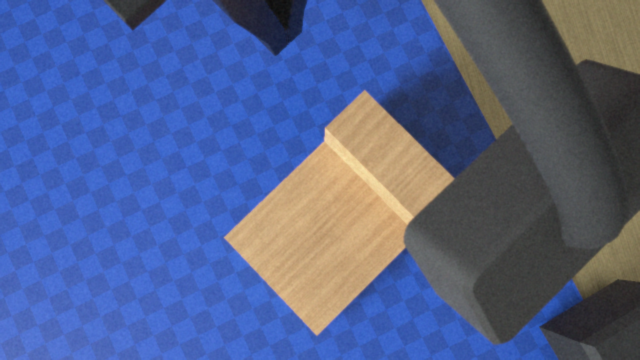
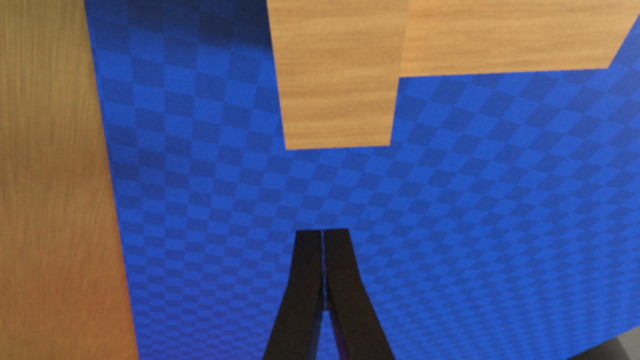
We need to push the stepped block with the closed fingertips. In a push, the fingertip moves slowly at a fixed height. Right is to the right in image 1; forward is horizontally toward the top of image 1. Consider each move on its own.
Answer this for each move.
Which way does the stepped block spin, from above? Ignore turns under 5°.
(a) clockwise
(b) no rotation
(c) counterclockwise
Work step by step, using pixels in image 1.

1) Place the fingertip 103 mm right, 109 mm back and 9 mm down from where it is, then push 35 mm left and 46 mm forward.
Center of mass: (354, 203)
Path: (520, 291) to (432, 180)
Looking along the push, its line passes 31 mm right of the center of mass.
Pushing on the right turns it counterclockwise.
Answer: c

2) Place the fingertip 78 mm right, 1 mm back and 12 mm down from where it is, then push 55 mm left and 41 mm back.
Center of mass: (354, 203)
Path: (451, 38) to (327, 131)
Looking along the push, its line passes 32 mm right of the center of mass.
Pushing on the right turns it counterclockwise.
Answer: c

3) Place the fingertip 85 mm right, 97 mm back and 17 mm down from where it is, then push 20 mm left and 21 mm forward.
Center of mass: (354, 203)
Path: (470, 260) to (421, 212)
Looking along the push, its line passes 18 mm right of the center of mass.
Pushing on the right turns it counterclockwise.
Answer: c
